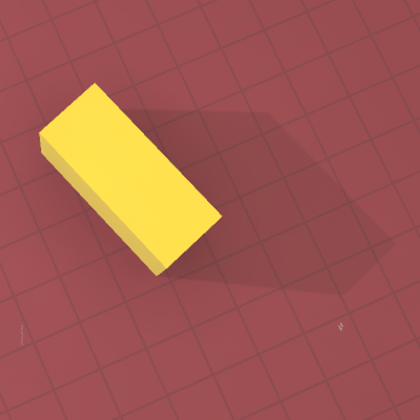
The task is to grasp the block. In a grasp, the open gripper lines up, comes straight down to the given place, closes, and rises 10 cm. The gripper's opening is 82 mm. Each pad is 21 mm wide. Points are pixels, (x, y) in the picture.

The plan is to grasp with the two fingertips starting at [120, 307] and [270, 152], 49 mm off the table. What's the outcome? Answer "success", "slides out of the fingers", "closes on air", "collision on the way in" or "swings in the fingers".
closes on air
